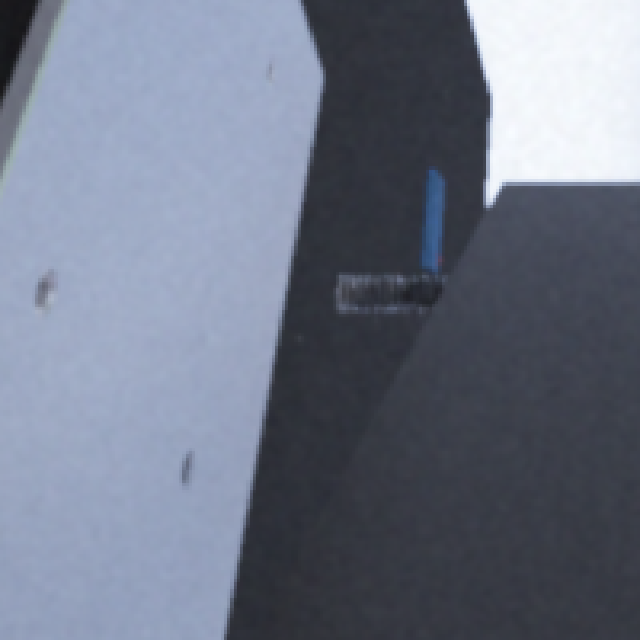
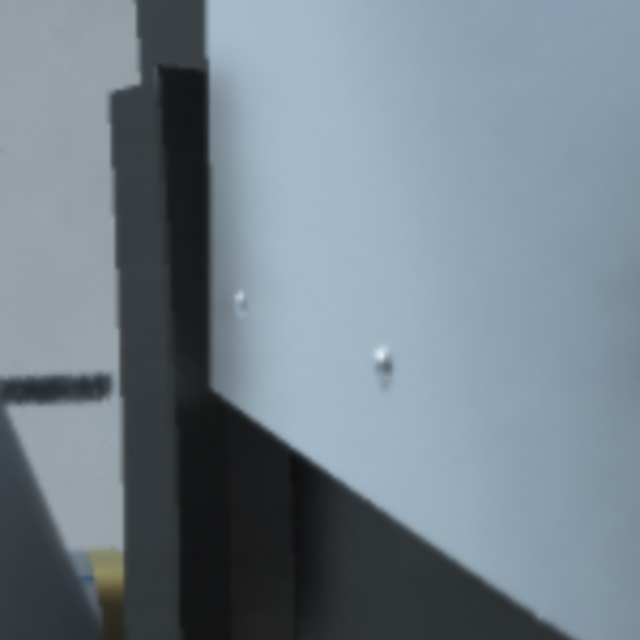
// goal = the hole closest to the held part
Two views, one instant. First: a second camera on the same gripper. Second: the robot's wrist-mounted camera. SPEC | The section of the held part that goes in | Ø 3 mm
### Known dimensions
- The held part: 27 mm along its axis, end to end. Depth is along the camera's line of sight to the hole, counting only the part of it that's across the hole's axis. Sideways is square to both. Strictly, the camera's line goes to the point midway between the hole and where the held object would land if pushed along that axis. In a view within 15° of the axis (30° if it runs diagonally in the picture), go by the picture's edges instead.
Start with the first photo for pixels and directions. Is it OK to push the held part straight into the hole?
Yes. It's lined up and straight, so guide it straight in.
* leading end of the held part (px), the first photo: [340, 293]
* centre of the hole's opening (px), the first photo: [46, 293]
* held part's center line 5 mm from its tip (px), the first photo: [397, 293]
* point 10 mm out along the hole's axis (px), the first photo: [159, 293]
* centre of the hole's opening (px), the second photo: [383, 368]
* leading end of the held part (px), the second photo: [111, 387]
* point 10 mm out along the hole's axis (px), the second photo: [282, 376]
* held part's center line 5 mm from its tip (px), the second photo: [56, 389]
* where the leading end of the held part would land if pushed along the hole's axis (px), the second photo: [384, 368]
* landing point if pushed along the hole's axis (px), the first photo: [45, 293]
